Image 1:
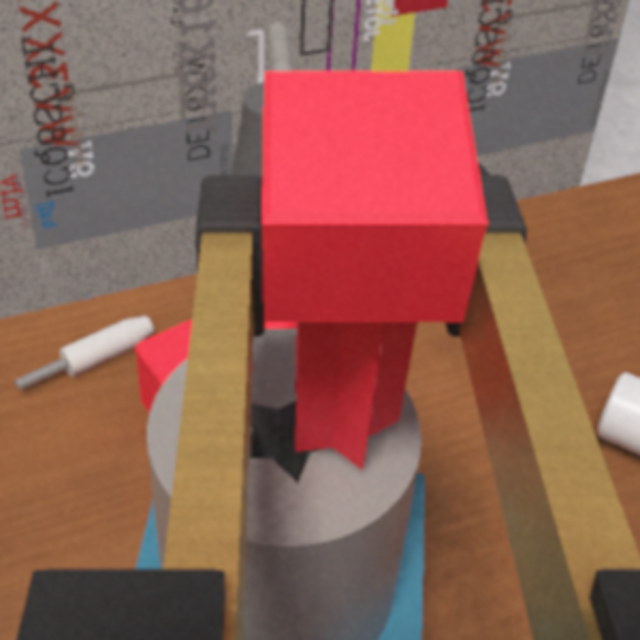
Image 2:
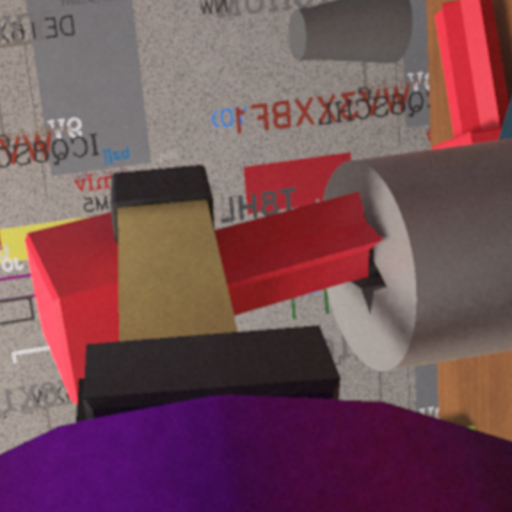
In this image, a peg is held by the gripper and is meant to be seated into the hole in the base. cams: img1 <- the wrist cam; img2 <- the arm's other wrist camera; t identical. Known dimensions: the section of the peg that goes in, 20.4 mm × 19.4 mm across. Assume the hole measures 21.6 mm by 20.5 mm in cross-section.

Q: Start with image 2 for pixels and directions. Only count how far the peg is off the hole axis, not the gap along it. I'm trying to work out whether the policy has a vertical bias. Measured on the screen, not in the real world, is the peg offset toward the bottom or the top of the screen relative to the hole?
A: Top

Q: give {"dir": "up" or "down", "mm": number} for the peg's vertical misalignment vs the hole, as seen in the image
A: {"dir": "up", "mm": 9.1}

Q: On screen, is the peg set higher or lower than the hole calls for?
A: higher

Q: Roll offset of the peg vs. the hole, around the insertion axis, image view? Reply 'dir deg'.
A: ccw 7

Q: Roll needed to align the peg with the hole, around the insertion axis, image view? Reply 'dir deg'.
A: cw 7

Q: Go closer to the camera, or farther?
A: Farther.

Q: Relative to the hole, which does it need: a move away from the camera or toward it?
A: away

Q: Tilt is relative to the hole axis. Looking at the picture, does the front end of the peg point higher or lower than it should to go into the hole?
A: higher

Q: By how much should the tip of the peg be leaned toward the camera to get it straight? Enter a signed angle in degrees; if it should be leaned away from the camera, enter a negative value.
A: 8°
